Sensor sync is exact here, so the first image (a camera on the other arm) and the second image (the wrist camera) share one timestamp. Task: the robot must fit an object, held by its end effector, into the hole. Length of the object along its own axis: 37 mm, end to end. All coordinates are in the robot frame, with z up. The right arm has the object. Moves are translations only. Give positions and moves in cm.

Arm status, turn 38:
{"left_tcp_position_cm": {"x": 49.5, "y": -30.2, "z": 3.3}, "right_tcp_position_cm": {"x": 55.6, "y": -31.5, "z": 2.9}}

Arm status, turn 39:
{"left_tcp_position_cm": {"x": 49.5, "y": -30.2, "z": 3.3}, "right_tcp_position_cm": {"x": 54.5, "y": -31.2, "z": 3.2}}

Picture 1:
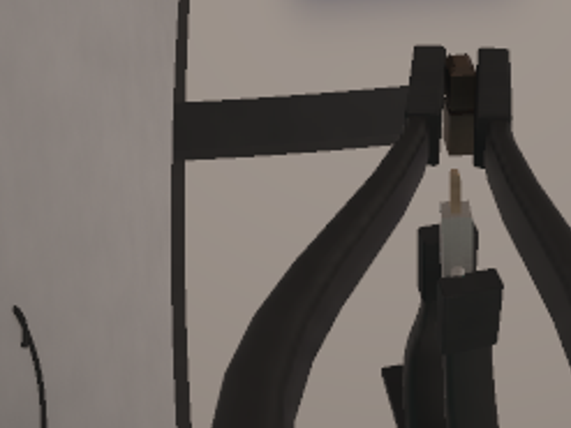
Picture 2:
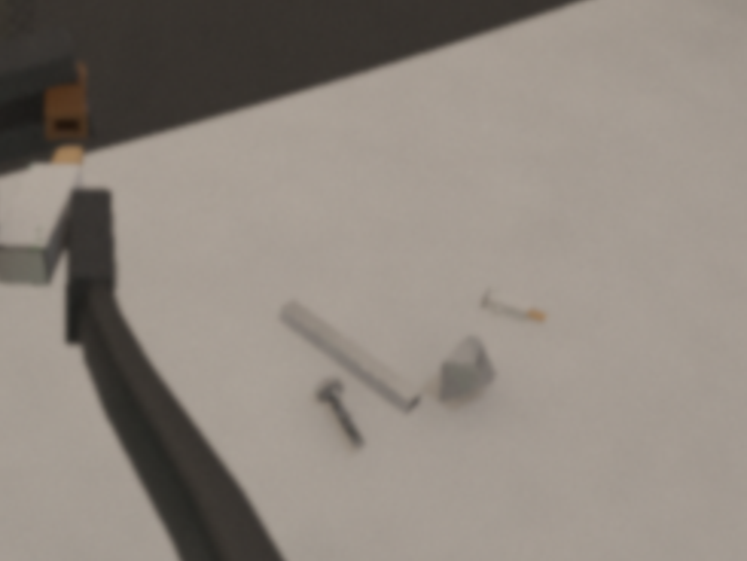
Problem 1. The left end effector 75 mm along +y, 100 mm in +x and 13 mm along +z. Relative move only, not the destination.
{"x": 10.0, "y": 7.5, "z": 1.3}
